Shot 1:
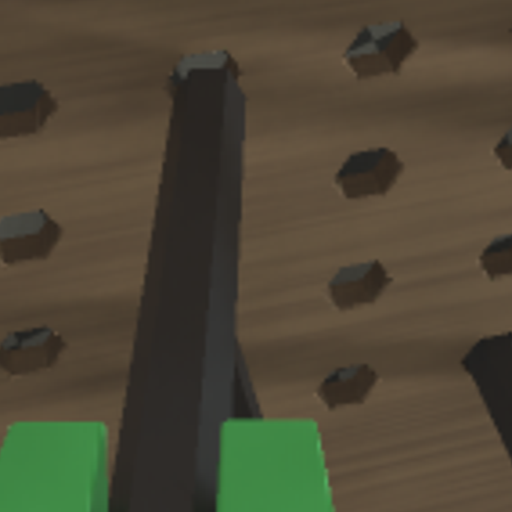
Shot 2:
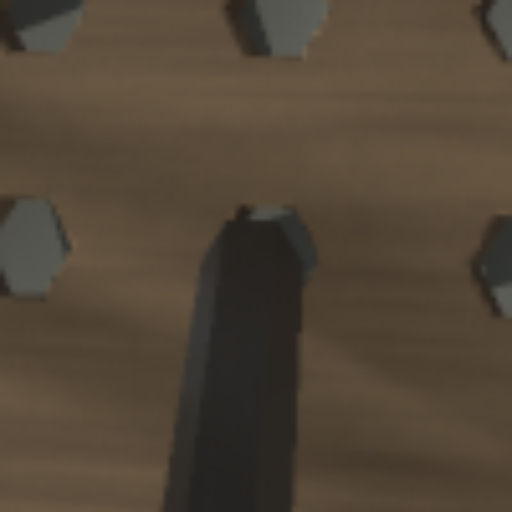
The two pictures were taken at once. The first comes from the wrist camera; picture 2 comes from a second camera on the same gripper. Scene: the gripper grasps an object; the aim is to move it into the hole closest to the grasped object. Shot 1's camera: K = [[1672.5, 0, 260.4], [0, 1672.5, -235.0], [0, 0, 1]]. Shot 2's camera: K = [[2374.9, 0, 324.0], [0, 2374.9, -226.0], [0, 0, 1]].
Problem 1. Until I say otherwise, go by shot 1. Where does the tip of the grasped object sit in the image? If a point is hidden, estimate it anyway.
(209, 96)

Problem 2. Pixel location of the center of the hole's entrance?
(203, 81)

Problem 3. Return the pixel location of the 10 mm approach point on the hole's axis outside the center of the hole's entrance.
(230, 155)

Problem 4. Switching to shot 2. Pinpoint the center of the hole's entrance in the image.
(264, 256)

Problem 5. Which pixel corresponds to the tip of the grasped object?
(252, 260)

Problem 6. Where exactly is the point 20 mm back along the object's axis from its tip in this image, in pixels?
(239, 390)

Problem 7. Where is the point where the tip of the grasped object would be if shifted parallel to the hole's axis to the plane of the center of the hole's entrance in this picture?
(264, 261)

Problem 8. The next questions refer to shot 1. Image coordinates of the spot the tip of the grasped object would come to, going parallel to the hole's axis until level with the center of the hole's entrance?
(203, 78)

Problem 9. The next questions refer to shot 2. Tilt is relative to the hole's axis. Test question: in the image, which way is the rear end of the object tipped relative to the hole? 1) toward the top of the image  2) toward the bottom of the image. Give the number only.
2

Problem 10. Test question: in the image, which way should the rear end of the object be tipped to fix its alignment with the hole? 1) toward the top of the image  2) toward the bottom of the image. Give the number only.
1

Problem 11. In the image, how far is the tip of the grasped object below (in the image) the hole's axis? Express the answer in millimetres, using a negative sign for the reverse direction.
0.3

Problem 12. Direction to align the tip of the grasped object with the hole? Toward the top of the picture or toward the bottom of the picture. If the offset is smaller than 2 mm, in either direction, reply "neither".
neither

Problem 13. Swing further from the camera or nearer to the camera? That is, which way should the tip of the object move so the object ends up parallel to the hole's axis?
Nearer

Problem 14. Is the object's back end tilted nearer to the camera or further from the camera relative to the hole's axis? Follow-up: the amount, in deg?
17° nearer
